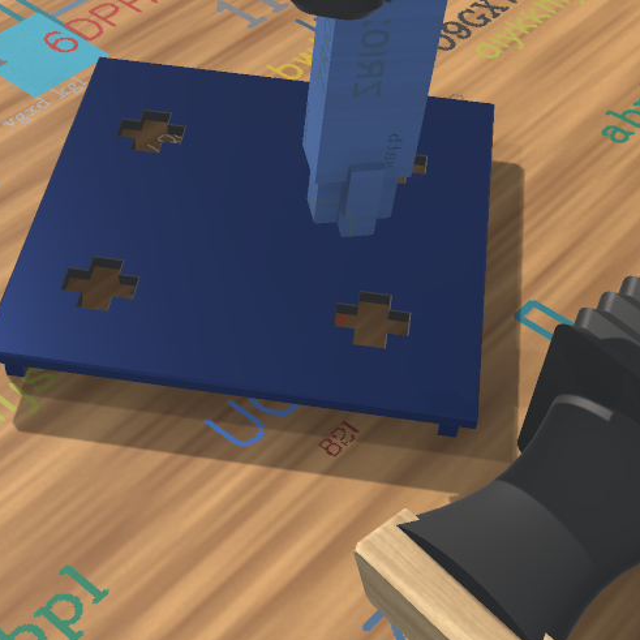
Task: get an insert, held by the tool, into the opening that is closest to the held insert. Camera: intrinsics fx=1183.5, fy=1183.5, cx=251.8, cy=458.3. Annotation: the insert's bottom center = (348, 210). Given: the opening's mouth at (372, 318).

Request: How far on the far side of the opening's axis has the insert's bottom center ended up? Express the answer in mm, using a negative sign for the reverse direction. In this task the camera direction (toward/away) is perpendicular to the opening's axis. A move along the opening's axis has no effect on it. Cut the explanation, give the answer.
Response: 0.0
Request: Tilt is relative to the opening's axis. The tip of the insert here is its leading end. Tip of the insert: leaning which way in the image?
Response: Left
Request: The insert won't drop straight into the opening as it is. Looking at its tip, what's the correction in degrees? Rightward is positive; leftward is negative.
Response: +2°
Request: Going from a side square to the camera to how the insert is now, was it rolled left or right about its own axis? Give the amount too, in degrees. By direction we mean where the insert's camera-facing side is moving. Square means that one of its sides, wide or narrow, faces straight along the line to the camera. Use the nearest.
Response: Right, 19°
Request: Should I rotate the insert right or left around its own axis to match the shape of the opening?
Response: Left
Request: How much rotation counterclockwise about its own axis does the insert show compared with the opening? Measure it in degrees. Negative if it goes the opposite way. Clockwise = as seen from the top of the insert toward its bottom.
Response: 19
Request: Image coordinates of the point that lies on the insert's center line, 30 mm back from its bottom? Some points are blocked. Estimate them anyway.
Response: (377, 28)
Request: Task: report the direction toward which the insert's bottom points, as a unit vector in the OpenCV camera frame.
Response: [-0.06, 0.59, 0.80]
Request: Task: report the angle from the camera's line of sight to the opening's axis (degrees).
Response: 45°
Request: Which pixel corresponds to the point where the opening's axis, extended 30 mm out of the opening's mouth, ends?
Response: (395, 168)
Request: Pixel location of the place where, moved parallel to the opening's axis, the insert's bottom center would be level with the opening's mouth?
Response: (335, 314)
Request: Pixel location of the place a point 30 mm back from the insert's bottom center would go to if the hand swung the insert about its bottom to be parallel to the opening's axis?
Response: (370, 25)
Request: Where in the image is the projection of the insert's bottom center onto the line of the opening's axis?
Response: (388, 215)
